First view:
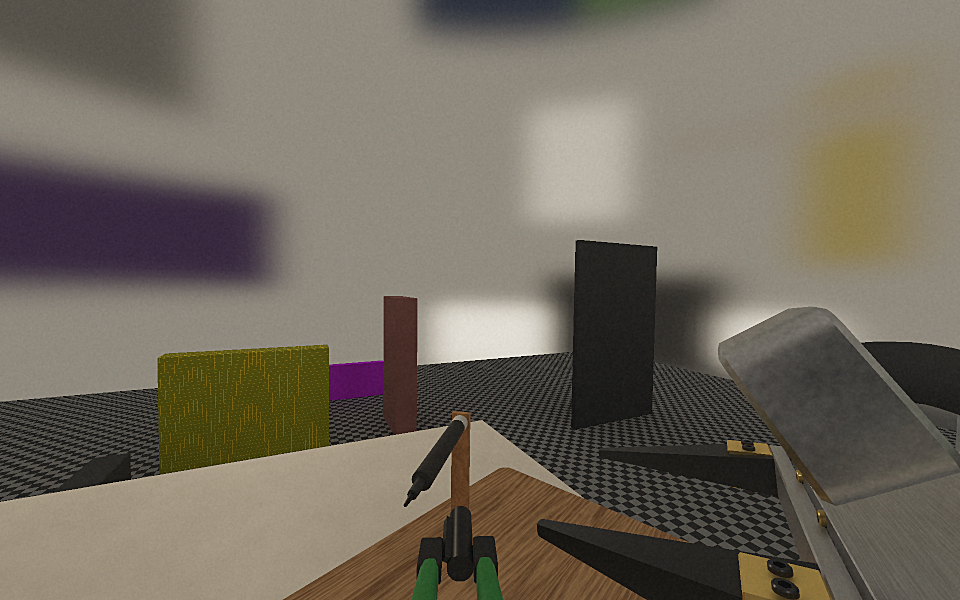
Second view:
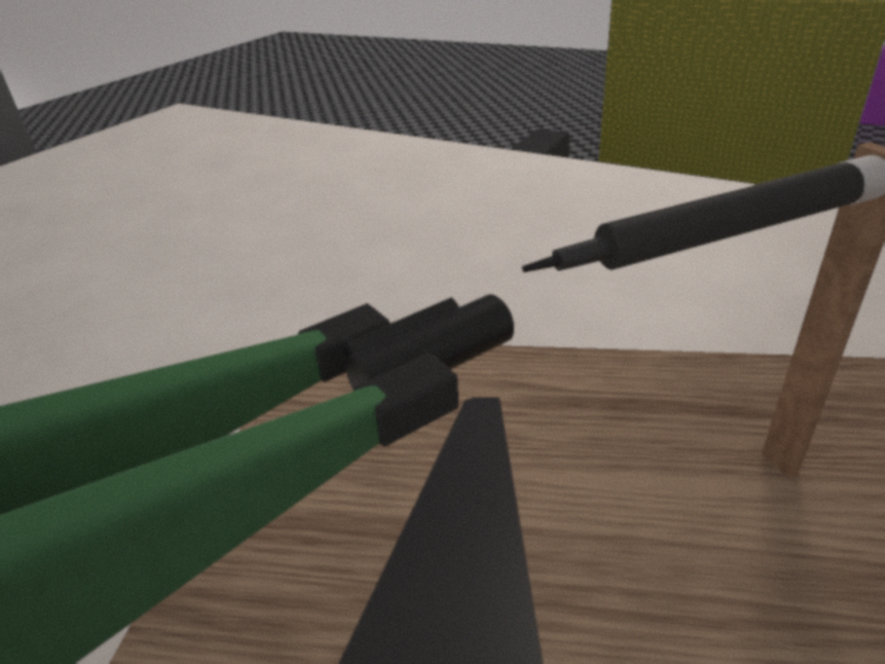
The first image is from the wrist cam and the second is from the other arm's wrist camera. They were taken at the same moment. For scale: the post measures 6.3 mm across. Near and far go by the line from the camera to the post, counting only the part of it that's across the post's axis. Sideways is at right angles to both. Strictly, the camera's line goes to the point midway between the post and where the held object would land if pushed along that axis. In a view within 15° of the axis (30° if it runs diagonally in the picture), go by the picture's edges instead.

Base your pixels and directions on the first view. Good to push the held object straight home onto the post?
Not yet. Swing the held object's back end 12° to the left and 7° further from the camera, pivoting on its leading end. Move the held object 2.50 cm to the left and 2.83 cm further from the camera. Then push it straight on.
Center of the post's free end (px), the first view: [405, 505]
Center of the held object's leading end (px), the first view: [460, 516]
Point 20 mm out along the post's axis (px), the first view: [388, 531]
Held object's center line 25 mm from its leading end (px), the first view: [460, 559]
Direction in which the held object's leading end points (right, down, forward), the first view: [-0.06, -0.03, 1.00]
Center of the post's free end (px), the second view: [523, 269]
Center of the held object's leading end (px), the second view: [498, 317]
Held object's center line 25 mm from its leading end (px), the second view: [382, 371]
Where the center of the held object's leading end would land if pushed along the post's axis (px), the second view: [609, 286]
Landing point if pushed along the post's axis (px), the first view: [472, 486]

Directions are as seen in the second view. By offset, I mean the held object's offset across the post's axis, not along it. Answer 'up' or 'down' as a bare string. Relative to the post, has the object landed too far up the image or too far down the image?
down

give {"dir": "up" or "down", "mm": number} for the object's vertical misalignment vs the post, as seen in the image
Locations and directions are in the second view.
{"dir": "down", "mm": 8.4}

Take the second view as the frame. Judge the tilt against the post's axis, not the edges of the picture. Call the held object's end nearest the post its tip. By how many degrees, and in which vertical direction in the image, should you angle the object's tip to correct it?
7° down
